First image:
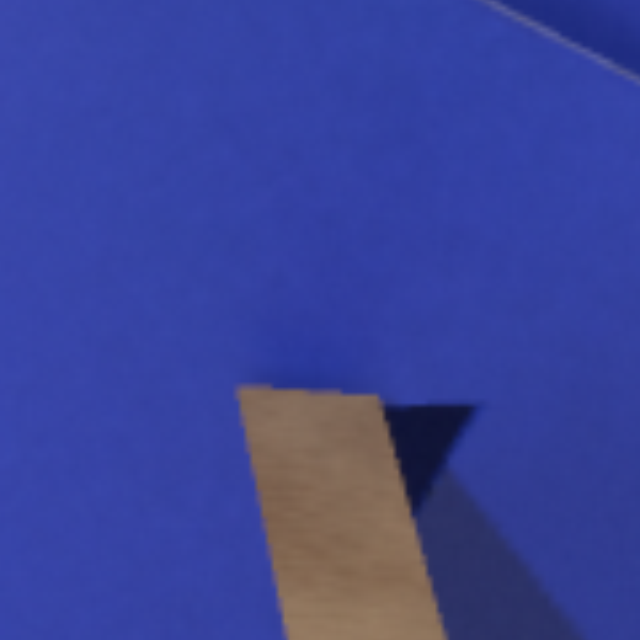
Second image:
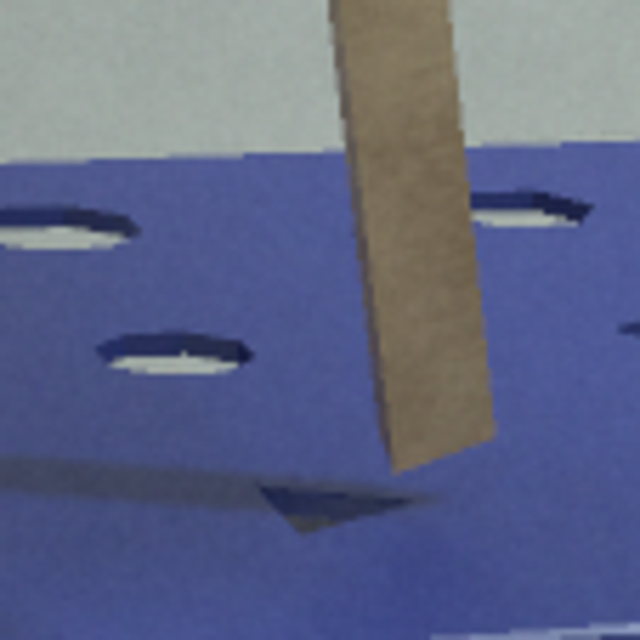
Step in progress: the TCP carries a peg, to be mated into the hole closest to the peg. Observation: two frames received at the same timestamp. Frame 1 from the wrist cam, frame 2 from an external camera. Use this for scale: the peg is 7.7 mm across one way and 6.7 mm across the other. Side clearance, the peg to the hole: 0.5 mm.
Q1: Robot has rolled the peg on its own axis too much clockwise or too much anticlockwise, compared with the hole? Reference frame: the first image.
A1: clockwise
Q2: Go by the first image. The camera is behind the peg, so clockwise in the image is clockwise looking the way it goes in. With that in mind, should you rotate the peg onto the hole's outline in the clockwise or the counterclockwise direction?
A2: Rotate it in the counterclockwise direction.
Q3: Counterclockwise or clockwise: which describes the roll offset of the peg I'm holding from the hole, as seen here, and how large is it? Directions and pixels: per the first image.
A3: Clockwise, 10°.
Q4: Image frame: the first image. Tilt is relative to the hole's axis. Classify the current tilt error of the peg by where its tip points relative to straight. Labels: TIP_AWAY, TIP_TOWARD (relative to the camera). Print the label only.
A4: TIP_TOWARD
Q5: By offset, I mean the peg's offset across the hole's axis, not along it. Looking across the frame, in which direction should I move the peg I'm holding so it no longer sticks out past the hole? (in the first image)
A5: To the right.
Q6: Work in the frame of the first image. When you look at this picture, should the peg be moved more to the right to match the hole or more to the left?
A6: right
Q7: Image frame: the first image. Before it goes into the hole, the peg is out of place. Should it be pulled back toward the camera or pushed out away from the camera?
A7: Pushed out
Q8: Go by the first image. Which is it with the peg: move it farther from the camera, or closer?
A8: Move it farther from the camera, 3.1 mm.
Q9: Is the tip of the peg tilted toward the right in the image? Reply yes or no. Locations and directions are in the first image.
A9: no
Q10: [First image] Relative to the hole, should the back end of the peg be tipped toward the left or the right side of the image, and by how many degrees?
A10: Toward the left side, 8 degrees
